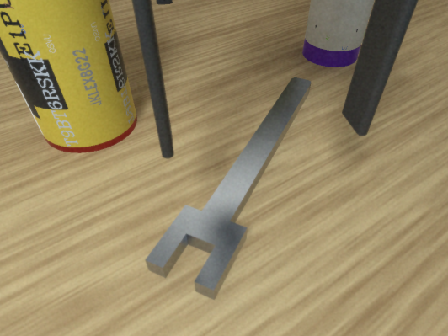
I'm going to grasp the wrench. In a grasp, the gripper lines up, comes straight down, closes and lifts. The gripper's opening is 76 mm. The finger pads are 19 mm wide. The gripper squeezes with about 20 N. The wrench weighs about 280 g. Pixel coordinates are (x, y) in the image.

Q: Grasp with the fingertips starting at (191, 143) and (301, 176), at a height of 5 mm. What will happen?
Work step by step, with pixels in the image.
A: Way in: clear.
The fingers overlap it by 5 mm from their tips.
Width at the pads: 16 mm
Once gripped, the pads press on it head-on.
Weight: about 280 g
Center of mass: (252, 162), 2 mm horizontally from the middle of where it's gripped
The pads can hold that.
Answer: It's held firmly, and lifts cleanly.
